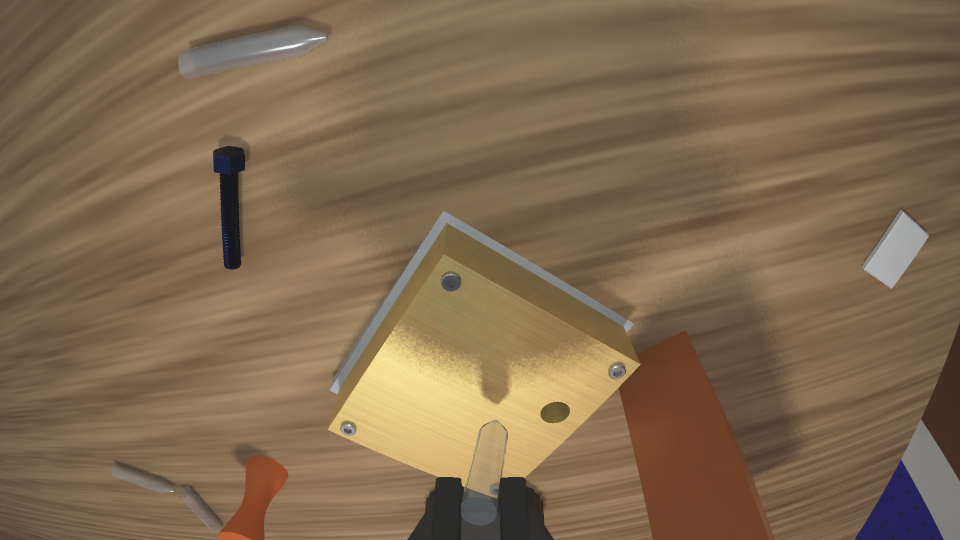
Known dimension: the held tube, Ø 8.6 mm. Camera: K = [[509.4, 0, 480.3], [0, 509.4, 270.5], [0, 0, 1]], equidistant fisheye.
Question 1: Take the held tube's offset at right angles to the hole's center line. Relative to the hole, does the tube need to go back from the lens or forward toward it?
Back from the lens, 5.9 mm.
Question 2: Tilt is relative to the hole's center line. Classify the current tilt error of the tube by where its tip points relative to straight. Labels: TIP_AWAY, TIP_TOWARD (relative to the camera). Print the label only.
TIP_AWAY
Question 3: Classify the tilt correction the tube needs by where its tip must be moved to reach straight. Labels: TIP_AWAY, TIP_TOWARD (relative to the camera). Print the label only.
TIP_TOWARD
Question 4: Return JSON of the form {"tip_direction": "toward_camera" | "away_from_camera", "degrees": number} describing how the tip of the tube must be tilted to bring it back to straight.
{"tip_direction": "toward_camera", "degrees": 17}
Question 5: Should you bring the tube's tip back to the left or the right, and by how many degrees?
The left, 6°
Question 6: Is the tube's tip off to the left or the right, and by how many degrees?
The right, 6°
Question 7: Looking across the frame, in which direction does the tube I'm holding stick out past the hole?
To the left.
